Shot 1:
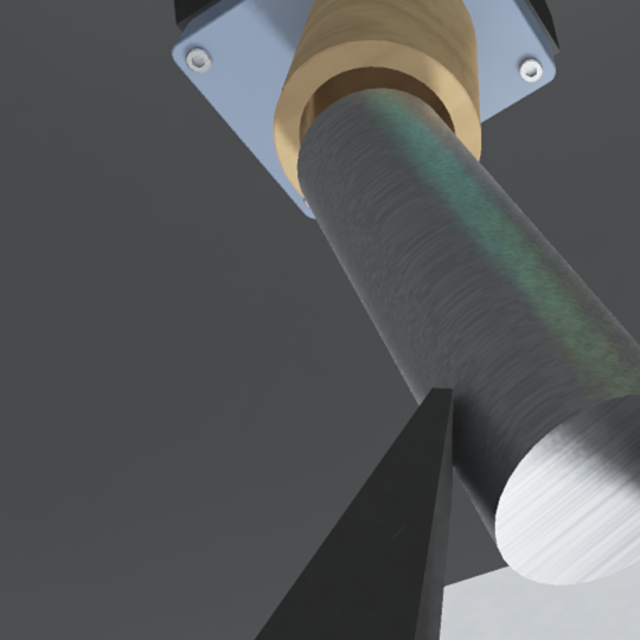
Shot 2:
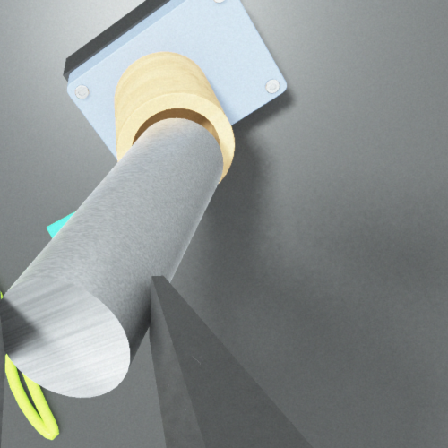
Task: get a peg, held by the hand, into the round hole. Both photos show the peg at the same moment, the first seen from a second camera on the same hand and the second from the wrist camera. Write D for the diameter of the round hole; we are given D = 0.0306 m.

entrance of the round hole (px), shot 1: (378, 141)
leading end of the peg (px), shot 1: (376, 163)
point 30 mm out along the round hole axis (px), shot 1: (368, 211)
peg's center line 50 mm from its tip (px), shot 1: (468, 294)
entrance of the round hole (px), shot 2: (175, 151)
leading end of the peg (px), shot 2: (178, 161)
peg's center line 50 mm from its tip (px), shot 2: (132, 231)
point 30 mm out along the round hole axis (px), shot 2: (185, 188)
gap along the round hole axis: 10.0 mm
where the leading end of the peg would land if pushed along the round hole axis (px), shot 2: (175, 150)
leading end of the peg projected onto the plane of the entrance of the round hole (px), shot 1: (379, 142)

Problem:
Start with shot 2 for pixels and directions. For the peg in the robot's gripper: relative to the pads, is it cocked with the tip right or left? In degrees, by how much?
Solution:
right, 23°
